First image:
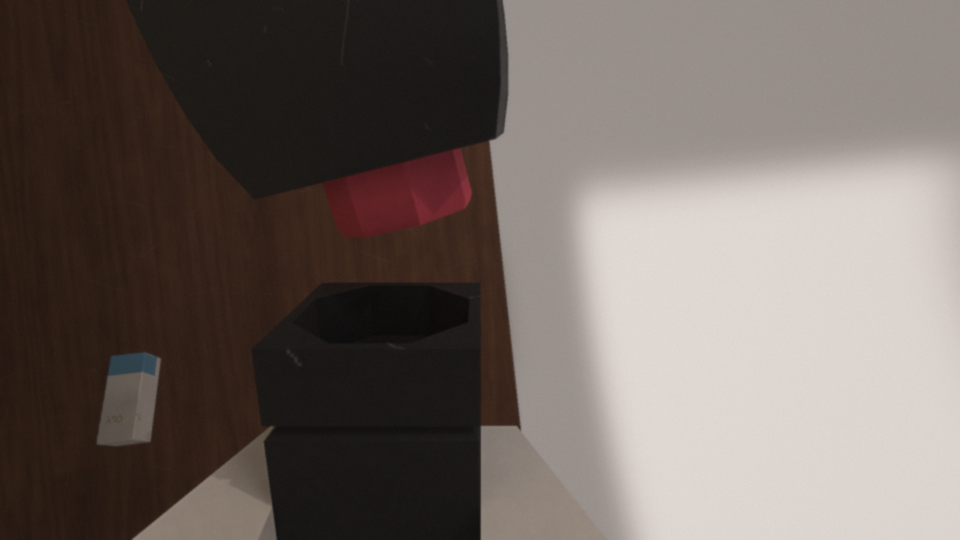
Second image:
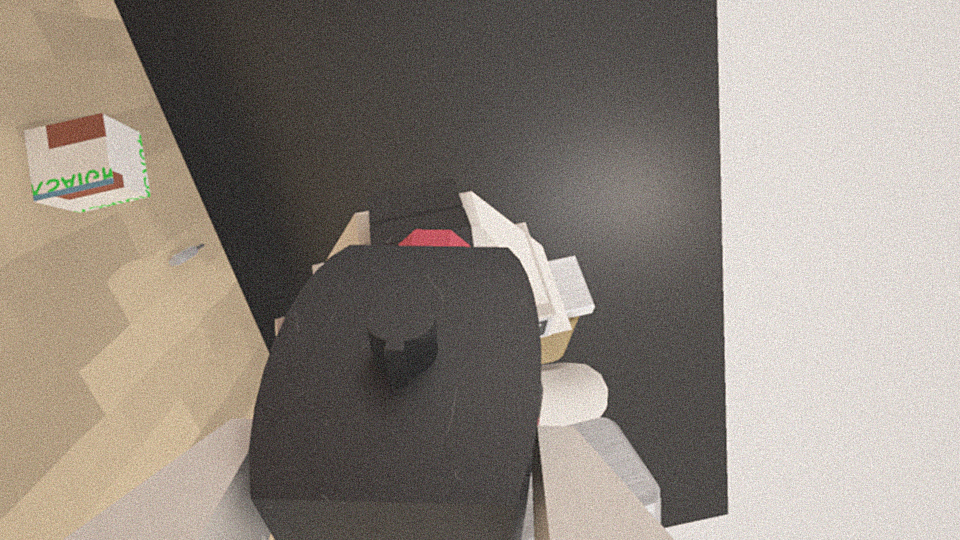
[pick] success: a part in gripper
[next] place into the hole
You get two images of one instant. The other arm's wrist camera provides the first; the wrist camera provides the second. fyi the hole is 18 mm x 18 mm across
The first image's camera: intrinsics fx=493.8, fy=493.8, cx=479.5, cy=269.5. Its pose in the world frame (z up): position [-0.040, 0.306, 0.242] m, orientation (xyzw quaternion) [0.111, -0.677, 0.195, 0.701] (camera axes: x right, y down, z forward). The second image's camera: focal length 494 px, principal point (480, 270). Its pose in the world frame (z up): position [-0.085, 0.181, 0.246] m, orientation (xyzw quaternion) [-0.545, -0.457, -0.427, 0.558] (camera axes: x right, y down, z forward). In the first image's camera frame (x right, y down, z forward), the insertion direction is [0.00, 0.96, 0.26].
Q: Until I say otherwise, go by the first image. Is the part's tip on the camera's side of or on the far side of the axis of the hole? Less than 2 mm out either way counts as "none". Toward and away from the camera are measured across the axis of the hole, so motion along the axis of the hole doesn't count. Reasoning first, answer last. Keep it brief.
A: The first image: tip at (408, 217), hole at (386, 309)
The second image: tip at (435, 262), hole at (429, 275)
Let g be the gap along the axis, d the offset away from the first image's camera, and s the offset to the right in the first image
s ≈ 3.0 mm
In the first image it looks 11.1 mm out along the axis: 0.94 g + 0.34 d - 0.01 s = 11.1
In the second image it looks -2.1 mm out along the axis: 0.61 g - 0.79 d - 0.12 s = -2.1
Solving: g = 8.6 mm, d = 8.9 mm
=> Far side
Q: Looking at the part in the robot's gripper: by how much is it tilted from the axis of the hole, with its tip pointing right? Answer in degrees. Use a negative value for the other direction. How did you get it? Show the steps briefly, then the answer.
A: Tip at (408, 217)
20 mm back along its center line: (359, 45)
If it were straight, that would be at (401, 40)
The difference has a component of 43.3 px left
At about 9.1 px/mm, that's 43.3 / 9.1 = 4.8 mm
Its tail end leans asin(4.8 / 20) = 14° that way, so its tip points right
=> 14
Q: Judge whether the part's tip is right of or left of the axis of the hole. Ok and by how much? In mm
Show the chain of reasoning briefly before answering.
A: Tip at (408, 217), hole at (386, 309)
Gap along the axis ≈ 8.6 mm
Pushed straight in, it lands at (411, 284)
Its miss has a component of 25.6 px right
Scale that way ≈ 8.57 px/mm
Offset = 25.6 / 8.57 = 3.0 mm
=> Right, 3.0 mm
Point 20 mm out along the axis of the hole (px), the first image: (376, 118)
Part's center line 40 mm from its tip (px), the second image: (405, 459)
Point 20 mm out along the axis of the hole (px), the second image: (444, 341)
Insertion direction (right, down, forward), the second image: [-0.21, -0.58, 0.79]
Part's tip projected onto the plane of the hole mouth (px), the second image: (429, 238)
